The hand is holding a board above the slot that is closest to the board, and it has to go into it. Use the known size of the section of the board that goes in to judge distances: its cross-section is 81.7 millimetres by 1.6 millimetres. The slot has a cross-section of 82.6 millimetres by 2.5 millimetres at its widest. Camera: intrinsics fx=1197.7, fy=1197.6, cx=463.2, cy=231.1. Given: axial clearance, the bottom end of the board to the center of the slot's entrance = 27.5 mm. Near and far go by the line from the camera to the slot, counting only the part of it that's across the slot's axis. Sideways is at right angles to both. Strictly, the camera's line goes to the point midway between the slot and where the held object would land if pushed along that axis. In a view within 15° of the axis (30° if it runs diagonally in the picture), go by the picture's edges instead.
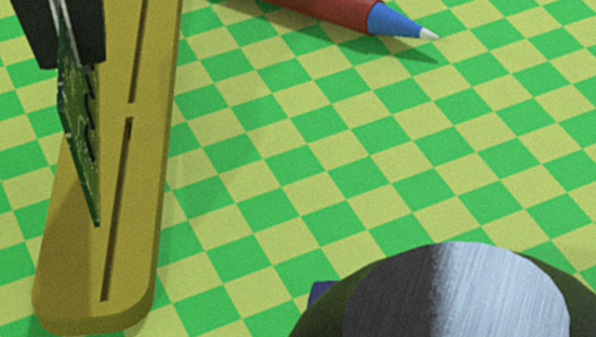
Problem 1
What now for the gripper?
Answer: Twist the board 6.3° clockwise, as seen from its top. Then guide it straight in.
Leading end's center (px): (97, 132)
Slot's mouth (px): (117, 201)
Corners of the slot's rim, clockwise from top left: (125, 119), (133, 118), (109, 298), (99, 299)
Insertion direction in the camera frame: [0.01, 0.71, 0.70]
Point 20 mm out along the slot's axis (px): (103, 151)
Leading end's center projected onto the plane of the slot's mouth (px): (117, 202)
